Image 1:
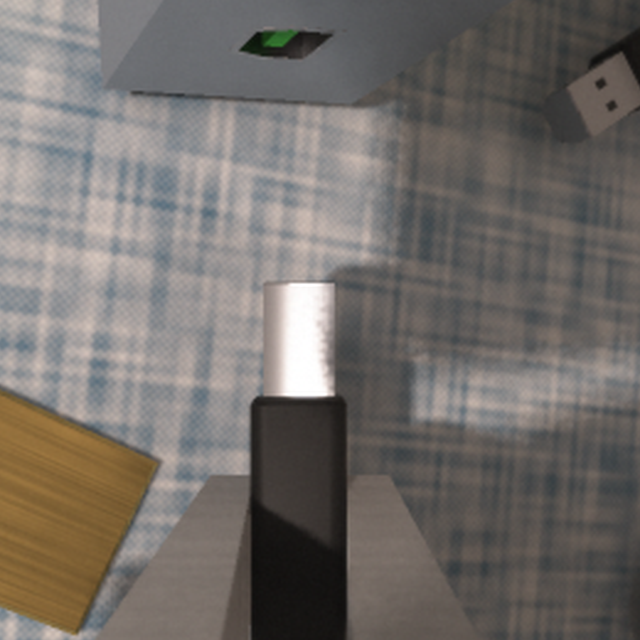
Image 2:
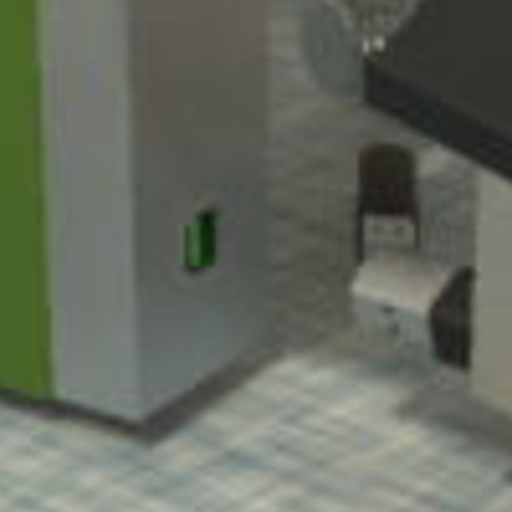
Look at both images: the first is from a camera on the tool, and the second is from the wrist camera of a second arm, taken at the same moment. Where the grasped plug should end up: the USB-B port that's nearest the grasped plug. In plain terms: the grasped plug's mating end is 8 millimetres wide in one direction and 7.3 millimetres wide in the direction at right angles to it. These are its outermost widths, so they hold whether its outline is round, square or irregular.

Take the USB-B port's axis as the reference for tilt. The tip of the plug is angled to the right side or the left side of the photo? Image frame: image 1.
It is angled to the right side.
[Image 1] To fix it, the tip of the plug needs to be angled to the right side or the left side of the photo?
It needs to be angled to the left side.
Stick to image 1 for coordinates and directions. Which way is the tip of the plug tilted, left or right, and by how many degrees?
Right, 3 degrees
